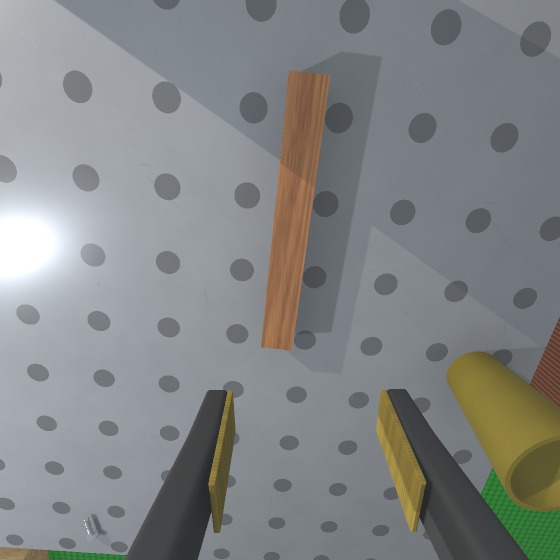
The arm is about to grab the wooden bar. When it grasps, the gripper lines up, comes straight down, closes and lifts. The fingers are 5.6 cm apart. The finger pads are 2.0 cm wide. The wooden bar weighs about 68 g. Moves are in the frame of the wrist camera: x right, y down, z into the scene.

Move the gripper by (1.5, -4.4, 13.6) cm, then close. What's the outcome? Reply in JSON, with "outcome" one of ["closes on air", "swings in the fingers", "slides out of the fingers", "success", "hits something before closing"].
{"outcome": "hits something before closing"}

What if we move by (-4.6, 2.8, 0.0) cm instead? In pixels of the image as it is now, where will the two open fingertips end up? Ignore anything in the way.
(116, 482) and (260, 482)

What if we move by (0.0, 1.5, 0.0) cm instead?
(234, 450) and (378, 449)

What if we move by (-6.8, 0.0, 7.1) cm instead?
(135, 365) and (230, 365)

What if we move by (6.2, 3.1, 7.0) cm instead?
(354, 418) and (449, 417)

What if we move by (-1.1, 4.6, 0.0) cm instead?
(205, 528) and (348, 527)

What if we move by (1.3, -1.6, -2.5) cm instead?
(265, 391) and (441, 390)

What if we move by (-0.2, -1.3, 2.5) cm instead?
(237, 362) and (358, 361)
